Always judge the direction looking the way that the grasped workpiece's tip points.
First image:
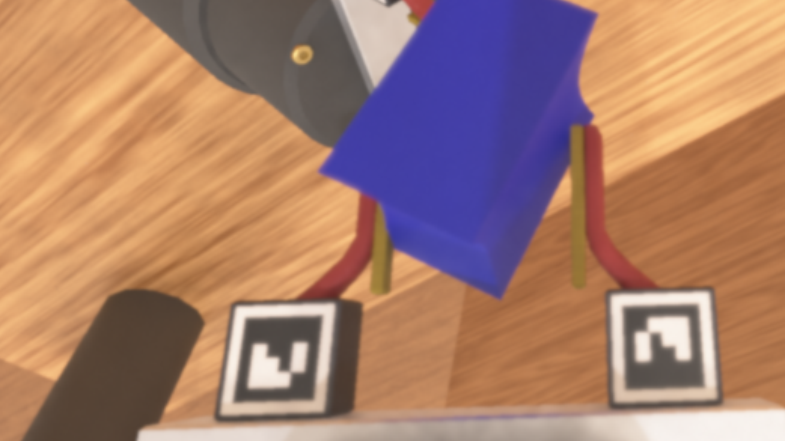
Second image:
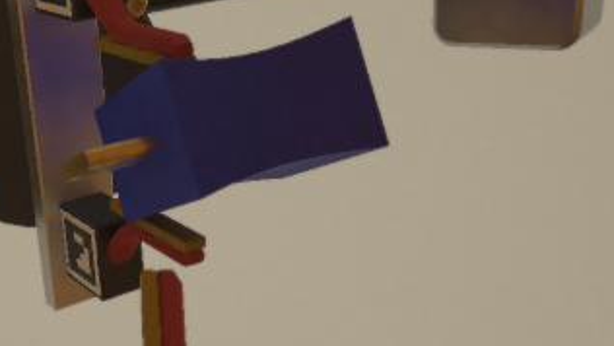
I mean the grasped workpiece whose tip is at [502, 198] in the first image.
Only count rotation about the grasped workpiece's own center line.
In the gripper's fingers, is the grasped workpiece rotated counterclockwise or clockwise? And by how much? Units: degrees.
clockwise, 26°

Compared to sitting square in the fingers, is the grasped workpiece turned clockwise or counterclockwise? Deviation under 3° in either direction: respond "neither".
clockwise
